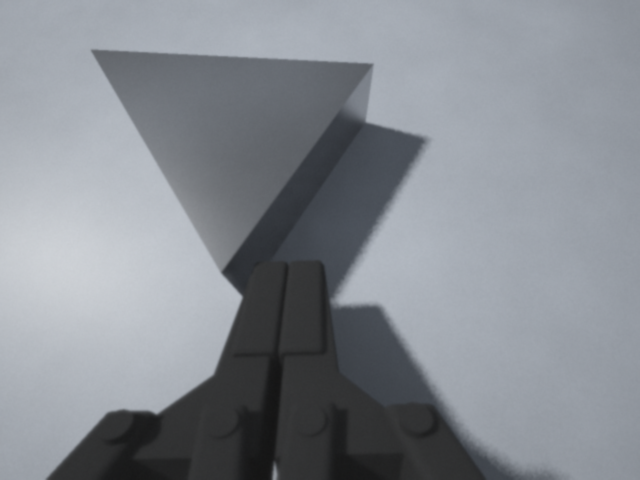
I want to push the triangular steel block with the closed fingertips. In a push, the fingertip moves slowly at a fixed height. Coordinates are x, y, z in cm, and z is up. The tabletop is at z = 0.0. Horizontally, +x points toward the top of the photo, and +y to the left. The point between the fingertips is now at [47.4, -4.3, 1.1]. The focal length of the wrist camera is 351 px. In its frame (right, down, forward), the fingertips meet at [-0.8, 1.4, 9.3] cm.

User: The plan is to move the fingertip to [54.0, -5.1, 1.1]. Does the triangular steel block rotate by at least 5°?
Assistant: Yes

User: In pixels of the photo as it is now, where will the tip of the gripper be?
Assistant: [320, 103]
